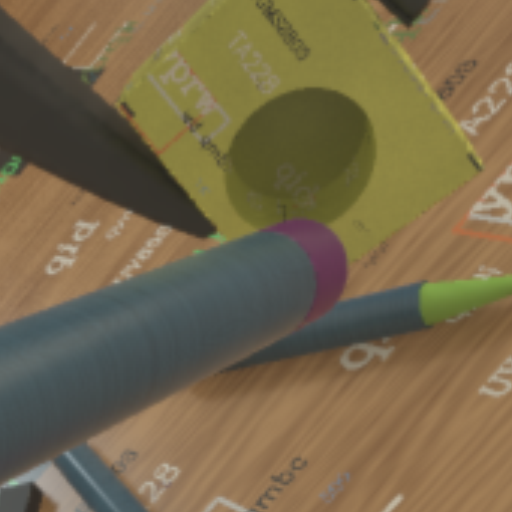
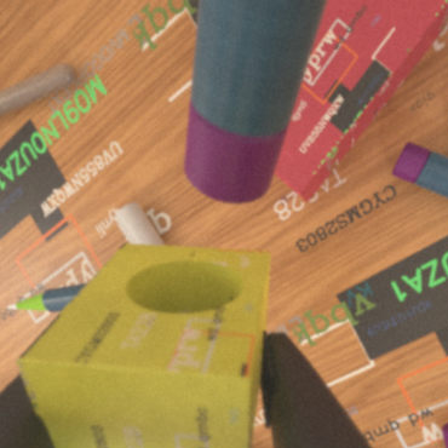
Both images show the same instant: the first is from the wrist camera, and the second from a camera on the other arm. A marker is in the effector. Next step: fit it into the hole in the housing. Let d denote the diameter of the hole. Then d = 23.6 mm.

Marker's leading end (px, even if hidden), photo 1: (297, 272)
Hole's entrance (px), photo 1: (298, 164)
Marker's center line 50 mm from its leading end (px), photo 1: (140, 341)
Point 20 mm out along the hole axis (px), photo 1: (300, 197)
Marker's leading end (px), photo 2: (227, 177)
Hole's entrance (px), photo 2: (185, 284)
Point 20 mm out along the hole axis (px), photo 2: (177, 176)
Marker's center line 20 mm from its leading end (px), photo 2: (250, 59)
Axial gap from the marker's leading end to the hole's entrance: 17.9 mm
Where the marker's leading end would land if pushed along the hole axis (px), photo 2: (227, 265)
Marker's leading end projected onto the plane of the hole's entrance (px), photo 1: (295, 238)

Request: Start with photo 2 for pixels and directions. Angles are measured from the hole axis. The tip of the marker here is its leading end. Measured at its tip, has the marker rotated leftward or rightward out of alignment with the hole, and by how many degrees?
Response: Leftward, 9°

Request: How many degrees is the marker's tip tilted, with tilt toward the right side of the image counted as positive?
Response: -9°

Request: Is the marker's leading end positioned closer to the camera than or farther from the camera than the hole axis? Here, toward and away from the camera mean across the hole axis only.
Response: Farther

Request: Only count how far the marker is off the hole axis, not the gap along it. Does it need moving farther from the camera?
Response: No.

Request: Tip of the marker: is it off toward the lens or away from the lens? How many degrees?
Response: Away from the lens, 24°

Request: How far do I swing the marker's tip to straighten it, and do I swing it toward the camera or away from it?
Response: 24°, toward the camera
